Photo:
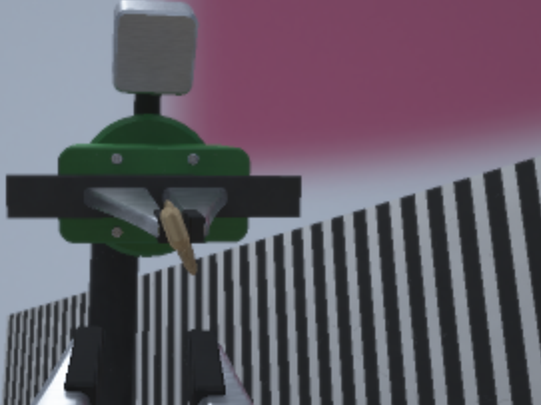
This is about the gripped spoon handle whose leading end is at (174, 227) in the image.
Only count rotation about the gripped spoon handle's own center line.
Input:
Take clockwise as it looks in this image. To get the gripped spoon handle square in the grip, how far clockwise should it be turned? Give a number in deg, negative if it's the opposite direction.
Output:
20
